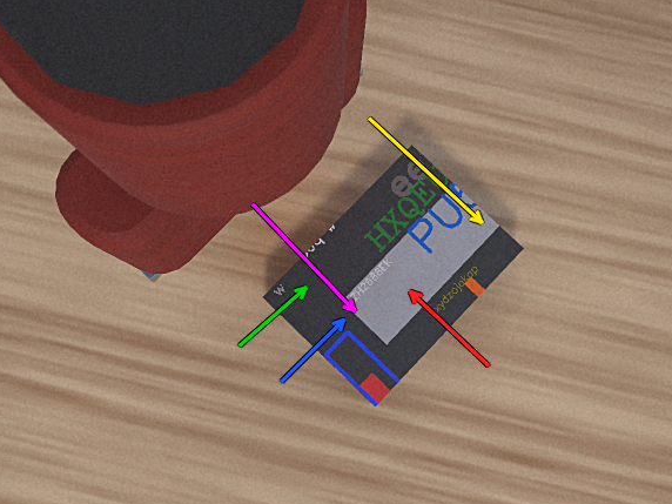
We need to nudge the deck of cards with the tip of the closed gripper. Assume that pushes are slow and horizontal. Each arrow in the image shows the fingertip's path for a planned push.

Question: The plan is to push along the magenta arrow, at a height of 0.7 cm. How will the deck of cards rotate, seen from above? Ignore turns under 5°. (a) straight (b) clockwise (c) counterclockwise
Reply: c
